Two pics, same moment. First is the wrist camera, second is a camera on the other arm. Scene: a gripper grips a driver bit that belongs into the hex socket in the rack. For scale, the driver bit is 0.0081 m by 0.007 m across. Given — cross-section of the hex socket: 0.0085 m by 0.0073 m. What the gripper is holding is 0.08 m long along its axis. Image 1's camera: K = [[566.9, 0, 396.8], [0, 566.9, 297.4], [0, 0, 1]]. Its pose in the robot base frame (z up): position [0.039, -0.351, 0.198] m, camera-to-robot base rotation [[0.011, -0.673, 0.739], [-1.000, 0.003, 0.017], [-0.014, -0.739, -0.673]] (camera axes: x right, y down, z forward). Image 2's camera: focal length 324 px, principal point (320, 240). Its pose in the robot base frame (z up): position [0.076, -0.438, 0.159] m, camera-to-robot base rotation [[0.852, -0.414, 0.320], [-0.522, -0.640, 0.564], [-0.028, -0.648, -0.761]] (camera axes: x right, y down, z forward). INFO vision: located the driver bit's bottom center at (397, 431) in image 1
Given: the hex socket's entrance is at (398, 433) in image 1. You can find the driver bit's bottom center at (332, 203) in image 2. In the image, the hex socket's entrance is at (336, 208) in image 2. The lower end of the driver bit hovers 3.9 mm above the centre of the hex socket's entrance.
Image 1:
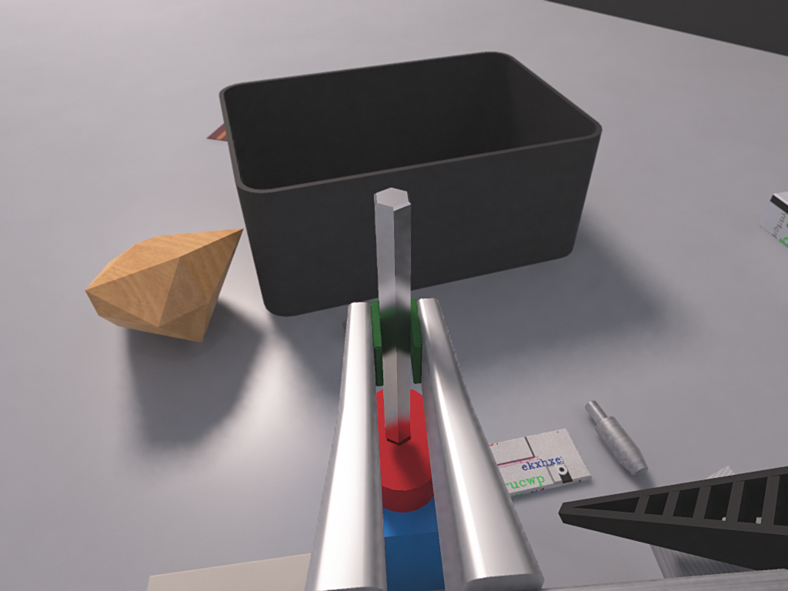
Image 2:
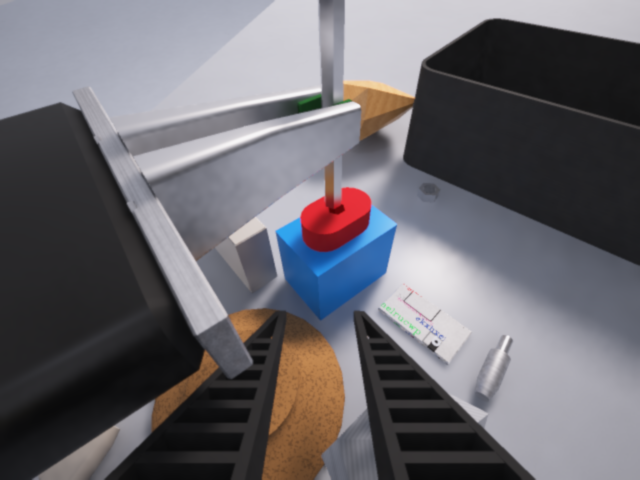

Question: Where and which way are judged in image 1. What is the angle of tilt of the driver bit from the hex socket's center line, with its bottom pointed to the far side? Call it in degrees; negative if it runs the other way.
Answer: 1
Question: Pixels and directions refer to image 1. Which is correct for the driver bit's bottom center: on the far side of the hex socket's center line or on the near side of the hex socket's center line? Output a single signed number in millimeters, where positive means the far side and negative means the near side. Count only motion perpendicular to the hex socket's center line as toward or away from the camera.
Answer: -1.9
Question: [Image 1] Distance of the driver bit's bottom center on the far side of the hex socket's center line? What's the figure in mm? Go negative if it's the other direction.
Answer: -1.9
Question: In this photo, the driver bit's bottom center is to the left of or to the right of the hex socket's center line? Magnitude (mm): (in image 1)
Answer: left, 0.3 mm
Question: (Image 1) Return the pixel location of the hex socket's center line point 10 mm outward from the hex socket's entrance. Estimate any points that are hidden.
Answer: (398, 413)
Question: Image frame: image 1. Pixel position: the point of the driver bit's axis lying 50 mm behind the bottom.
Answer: (394, 307)
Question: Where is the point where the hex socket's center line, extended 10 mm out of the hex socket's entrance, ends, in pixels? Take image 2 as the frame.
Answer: (336, 192)
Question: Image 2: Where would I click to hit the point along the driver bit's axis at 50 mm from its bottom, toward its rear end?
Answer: (331, 93)
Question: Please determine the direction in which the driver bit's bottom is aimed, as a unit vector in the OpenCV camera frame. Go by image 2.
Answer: [0.04, 0.64, 0.76]
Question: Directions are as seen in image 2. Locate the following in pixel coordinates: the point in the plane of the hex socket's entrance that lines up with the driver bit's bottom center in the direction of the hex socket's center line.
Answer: (332, 209)
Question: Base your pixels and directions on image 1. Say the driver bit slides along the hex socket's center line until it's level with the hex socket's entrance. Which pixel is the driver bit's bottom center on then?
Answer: (397, 439)
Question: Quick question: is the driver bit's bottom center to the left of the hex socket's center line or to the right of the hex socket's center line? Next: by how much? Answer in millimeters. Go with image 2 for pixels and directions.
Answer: left, 1.8 mm
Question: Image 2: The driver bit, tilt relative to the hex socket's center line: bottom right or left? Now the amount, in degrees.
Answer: 0°
